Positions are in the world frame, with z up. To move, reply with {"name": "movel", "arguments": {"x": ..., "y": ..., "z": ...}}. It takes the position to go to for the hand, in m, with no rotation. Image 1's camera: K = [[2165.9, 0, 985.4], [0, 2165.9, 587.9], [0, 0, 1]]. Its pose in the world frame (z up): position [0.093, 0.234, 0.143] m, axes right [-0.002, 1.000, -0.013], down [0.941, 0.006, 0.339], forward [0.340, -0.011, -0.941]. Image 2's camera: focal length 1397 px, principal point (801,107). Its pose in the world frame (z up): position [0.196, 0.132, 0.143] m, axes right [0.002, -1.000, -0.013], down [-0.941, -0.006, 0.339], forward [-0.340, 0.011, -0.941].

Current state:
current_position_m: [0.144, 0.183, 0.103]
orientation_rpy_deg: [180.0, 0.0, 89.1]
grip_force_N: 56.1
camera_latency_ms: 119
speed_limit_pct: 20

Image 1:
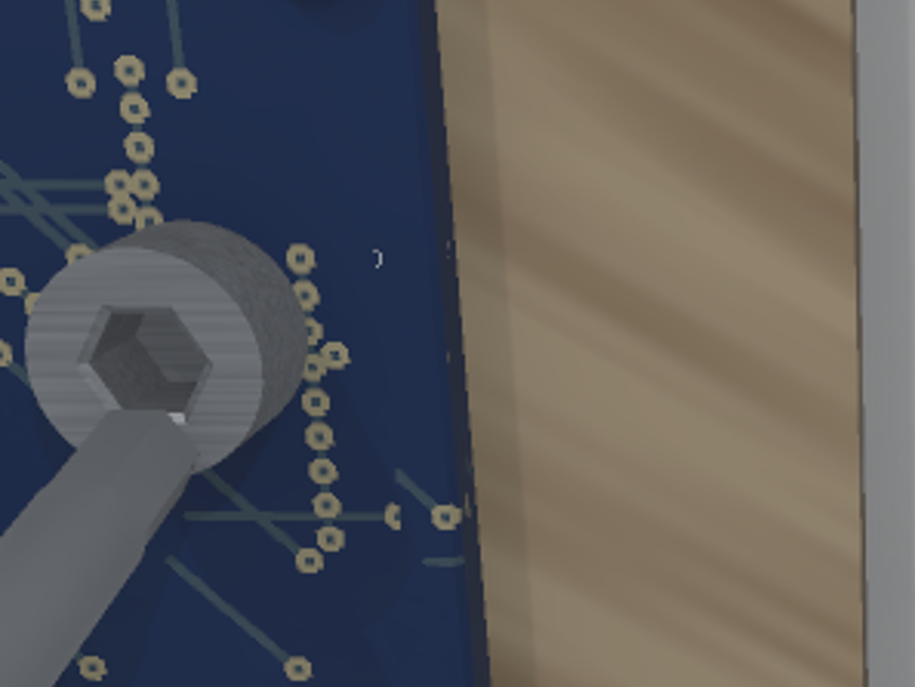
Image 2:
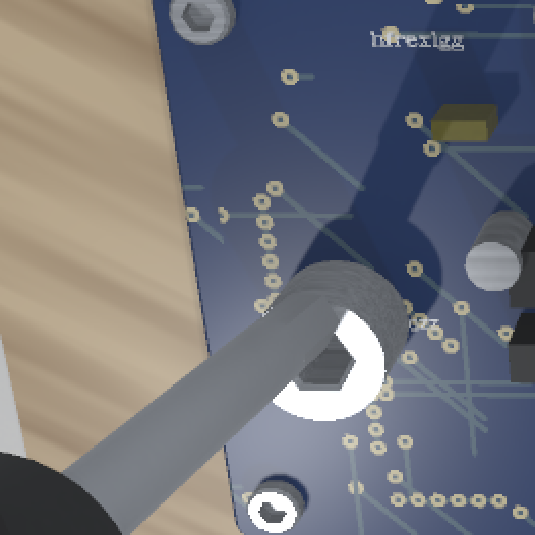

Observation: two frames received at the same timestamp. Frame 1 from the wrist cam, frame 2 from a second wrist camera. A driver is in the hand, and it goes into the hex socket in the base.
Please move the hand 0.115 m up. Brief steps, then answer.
Now at [0.144, 0.183, 0.103]
Move by [0.000, 0.000, 0.115]
x: 0.144 + 0.000 = 0.144
y: 0.183 + 0.000 = 0.183
z: 0.103 + 0.115 = 0.218
=> {"name": "movel", "arguments": {"x": 0.144, "y": 0.183, "z": 0.218}}
